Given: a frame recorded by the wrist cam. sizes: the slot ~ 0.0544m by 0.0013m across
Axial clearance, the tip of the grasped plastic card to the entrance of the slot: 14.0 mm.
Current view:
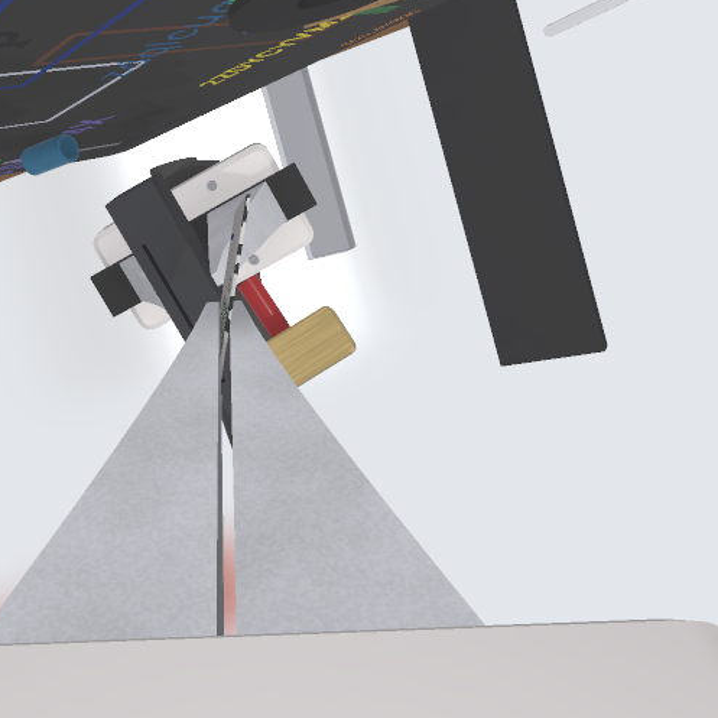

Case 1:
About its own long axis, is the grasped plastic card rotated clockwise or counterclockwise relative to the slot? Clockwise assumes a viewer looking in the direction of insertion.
Clockwise
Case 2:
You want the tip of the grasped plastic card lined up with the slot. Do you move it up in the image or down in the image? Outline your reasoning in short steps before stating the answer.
Tip at [222, 296], slot at [184, 314]
Gap along the axis ≈ 14.0 mm
Pushed straight in, it lands at [223, 287]
Its miss has a component of 27.0 px up in the image
Scale that way ≈ 2.93 px/mm
Offset = 27.0 / 2.93 = 9.2 mm
=> Down
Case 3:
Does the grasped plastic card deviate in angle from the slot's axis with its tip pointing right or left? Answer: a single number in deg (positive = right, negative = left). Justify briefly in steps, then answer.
Tip at [222, 296]
50 mm back along its center line: [225, 307]
If it were straight, that would be at [221, 339]
The difference has a component of 4.2 px right
At about 3.89 px/mm, that's 4.2 / 3.89 = 1.1 mm
Its rear end leans asin(1.1 / 50) = 1° that way, so its tip points left
=> -1
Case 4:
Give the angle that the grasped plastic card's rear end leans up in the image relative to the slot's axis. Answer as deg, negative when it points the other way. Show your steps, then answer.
Tip at [222, 296]
50 mm back along its center line: [225, 307]
If it were straight, that would be at [221, 339]
The difference has a component of 31.3 px up in the image
At about 3.78 px/mm, that's 31.3 / 3.78 = 8.3 mm
Its rear end leans asin(8.3 / 50) = 10° that way, so its tip points down in the image
=> 10
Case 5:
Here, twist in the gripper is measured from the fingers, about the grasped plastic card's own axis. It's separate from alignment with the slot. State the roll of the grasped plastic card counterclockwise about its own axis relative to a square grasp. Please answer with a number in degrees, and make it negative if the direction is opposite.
-12
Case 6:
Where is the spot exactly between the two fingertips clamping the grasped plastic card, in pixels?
[224, 309]
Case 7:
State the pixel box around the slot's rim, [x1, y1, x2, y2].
[142, 246, 224, 380]
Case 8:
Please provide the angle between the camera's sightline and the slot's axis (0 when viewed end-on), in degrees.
14°
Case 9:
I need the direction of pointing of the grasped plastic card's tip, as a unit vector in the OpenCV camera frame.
[0.00, -0.01, 1.00]
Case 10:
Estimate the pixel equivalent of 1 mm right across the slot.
3.0
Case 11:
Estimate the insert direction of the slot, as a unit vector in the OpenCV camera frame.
[0.02, -0.18, 0.98]
